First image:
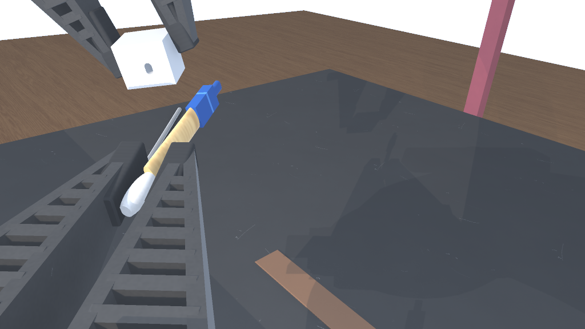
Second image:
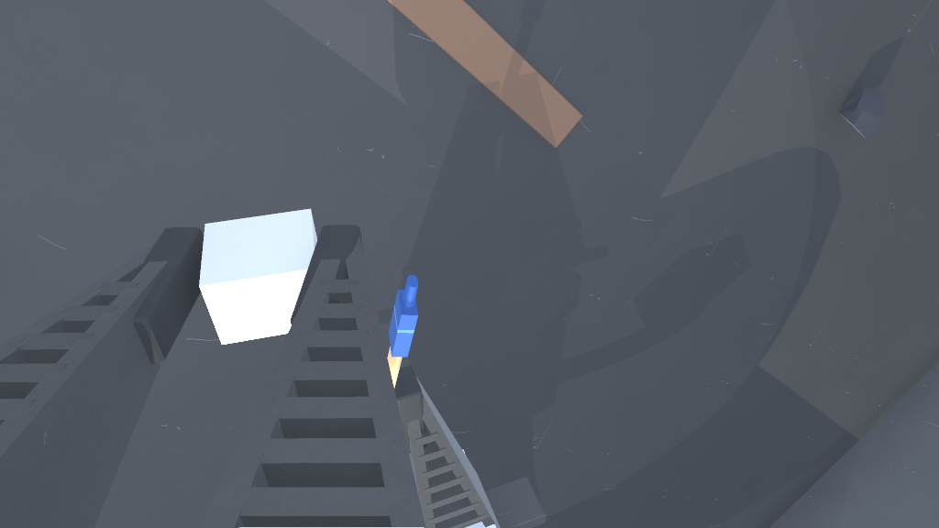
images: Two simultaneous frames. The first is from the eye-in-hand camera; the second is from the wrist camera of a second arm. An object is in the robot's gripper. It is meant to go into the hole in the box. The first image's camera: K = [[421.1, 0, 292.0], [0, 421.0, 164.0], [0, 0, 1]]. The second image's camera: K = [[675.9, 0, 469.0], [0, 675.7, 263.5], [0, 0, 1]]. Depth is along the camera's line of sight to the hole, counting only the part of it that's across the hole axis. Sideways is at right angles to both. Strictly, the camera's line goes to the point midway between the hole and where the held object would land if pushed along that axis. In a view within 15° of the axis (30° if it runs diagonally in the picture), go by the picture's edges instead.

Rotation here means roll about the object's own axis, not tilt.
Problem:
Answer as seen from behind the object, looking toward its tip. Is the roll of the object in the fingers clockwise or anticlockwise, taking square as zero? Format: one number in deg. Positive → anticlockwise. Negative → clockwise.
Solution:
11
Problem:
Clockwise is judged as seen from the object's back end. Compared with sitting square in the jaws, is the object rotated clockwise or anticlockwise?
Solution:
Anticlockwise
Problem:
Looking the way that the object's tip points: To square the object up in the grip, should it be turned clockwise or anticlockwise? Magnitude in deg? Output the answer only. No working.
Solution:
Clockwise, 11°
